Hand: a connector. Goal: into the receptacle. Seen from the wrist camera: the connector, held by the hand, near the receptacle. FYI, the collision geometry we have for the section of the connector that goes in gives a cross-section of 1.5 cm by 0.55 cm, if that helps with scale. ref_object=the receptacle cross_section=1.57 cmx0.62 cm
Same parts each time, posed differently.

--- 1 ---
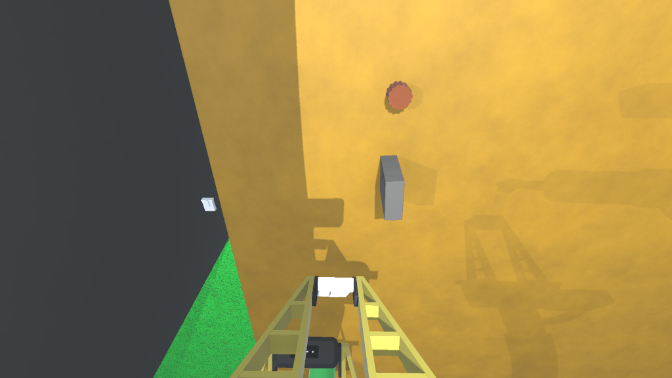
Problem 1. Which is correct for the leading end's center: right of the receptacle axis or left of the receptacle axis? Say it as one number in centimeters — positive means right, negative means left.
1.5
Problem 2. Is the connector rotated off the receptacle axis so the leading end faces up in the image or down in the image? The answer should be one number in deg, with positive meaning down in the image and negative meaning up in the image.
0
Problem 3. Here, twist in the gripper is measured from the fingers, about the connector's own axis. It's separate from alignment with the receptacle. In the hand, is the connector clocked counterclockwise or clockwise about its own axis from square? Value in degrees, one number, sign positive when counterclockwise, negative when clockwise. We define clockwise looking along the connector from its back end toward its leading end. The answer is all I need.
0
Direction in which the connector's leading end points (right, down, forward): [-0.11, 0.47, 0.87]

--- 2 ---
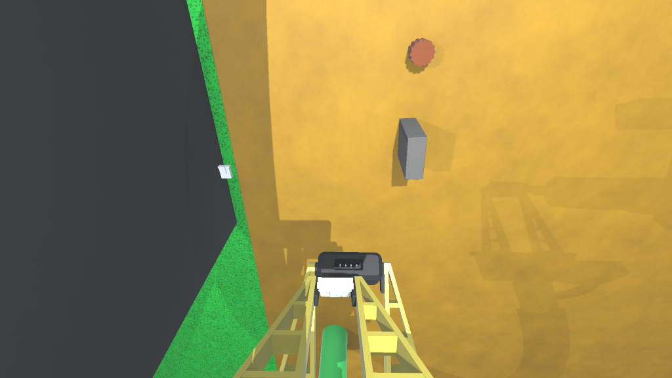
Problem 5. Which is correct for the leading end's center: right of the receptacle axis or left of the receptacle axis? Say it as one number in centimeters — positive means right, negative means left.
-0.7
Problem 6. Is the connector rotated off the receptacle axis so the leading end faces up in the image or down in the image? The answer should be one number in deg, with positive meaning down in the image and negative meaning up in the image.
0
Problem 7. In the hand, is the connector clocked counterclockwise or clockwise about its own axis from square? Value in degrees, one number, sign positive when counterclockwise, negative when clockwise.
0
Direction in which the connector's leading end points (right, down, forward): [0.00, 0.47, 0.88]

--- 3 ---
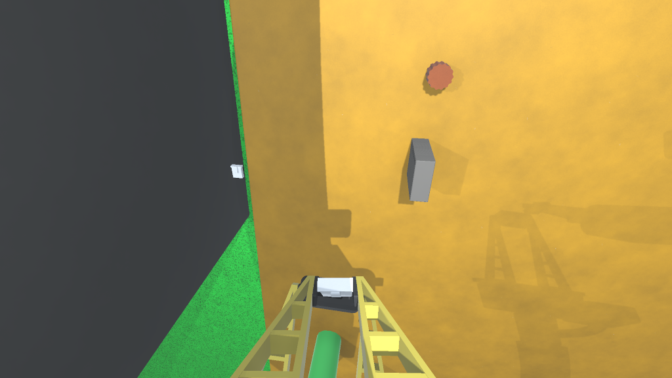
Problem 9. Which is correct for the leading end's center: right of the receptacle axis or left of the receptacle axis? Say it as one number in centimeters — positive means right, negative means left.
0.5
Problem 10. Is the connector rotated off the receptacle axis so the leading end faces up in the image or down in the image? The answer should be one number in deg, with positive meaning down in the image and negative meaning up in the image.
-1
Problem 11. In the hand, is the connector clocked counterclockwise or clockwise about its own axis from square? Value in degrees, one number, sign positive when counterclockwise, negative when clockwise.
0
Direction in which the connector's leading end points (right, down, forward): [0.06, 0.46, 0.88]

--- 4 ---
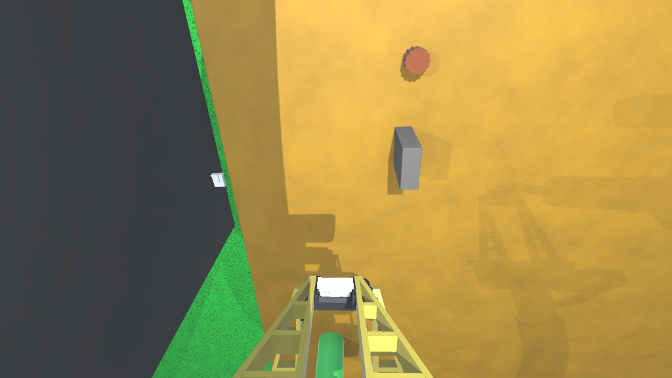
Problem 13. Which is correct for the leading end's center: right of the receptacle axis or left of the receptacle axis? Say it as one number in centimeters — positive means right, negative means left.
0.0
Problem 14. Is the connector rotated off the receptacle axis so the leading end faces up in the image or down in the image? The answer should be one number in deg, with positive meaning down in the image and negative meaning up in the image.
0
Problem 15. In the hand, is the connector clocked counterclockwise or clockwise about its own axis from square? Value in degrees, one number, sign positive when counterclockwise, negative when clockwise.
0
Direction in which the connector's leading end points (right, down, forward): [0.00, 0.47, 0.88]

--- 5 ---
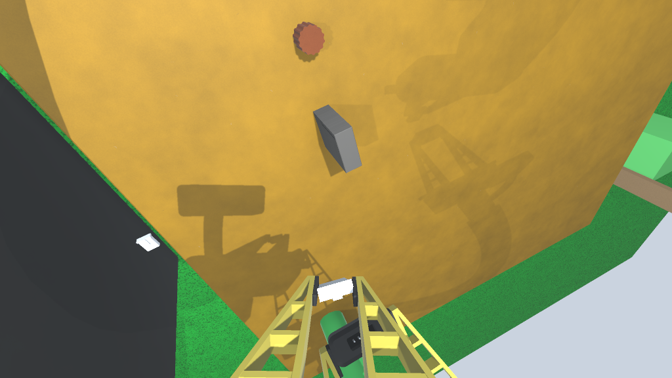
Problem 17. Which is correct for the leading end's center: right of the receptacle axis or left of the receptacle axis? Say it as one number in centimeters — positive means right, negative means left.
-1.5
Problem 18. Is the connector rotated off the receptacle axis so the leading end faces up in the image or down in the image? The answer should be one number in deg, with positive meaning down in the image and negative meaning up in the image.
-8
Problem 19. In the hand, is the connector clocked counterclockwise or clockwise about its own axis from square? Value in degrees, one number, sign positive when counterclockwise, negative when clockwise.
16
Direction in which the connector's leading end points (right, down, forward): [-0.09, 0.23, 0.97]

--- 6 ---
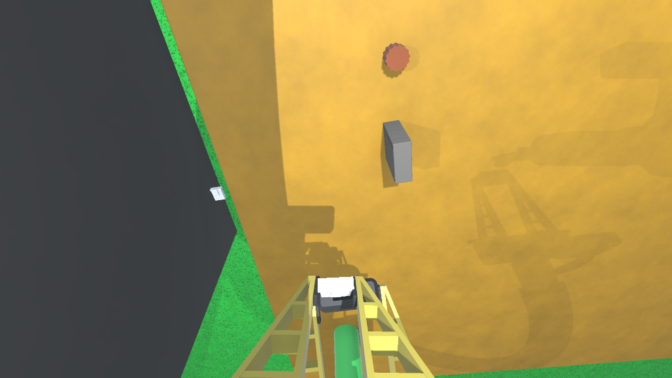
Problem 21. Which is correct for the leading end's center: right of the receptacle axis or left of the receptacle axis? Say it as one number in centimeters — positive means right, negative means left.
-0.5
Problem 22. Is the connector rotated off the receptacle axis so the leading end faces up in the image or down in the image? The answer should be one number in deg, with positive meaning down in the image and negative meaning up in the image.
2
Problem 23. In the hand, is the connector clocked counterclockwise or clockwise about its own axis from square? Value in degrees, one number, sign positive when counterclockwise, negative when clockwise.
4
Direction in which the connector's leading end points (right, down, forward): [0.00, 0.47, 0.88]

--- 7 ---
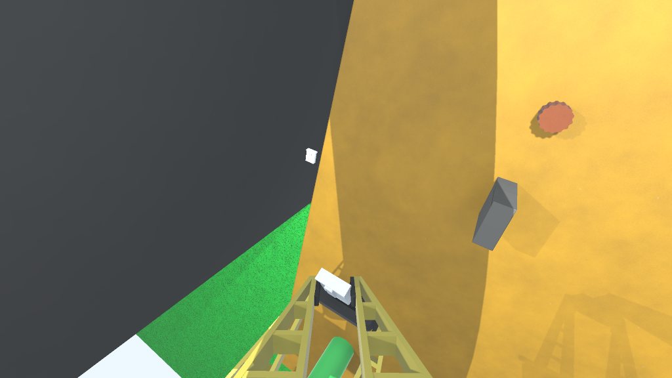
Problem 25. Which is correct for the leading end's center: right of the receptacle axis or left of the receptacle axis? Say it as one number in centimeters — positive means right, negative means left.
-0.4
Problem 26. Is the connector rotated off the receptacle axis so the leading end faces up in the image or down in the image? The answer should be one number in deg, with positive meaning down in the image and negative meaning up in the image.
4
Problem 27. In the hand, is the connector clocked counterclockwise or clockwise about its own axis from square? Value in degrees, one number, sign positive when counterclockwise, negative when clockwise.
-32
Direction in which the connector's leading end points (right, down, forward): [0.17, 0.56, 0.81]
